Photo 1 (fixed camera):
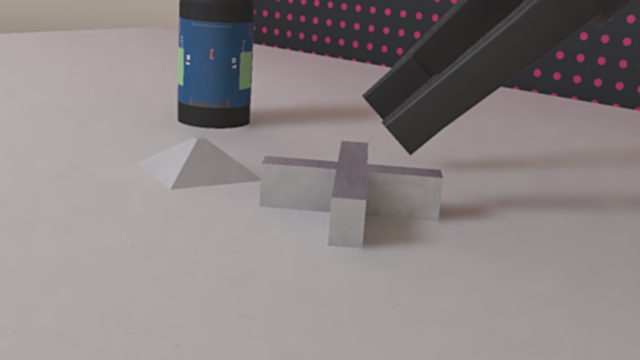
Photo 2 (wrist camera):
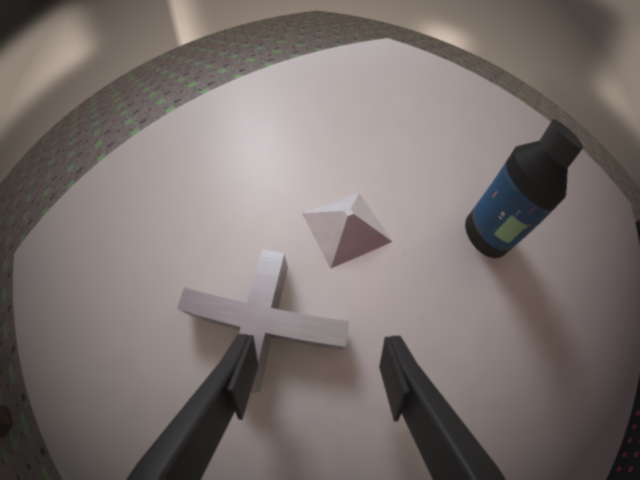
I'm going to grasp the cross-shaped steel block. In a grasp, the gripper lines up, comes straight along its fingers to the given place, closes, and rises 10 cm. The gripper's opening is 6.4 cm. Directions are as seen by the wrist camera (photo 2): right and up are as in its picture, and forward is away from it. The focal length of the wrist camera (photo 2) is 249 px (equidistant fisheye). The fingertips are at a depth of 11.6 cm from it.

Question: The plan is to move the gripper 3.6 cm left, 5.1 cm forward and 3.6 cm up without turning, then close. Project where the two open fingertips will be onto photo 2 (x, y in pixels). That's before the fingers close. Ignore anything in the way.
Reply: [223, 269] and [312, 272]

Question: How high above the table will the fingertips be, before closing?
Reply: 1.1 cm

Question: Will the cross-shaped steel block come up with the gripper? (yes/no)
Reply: no

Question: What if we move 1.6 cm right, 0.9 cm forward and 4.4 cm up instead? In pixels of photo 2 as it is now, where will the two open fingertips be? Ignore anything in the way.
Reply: [288, 265] and [410, 266]

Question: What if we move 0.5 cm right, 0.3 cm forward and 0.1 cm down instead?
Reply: [267, 351] and [389, 351]

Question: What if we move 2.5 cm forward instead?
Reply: [266, 334] and [372, 335]

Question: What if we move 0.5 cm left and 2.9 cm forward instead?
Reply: [260, 331] and [363, 333]

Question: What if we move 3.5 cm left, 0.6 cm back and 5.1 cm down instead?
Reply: [207, 421] and [314, 433]

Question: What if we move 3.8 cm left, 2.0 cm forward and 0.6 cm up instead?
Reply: [204, 323] and [308, 330]

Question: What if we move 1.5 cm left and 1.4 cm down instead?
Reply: [232, 371] and [352, 377]
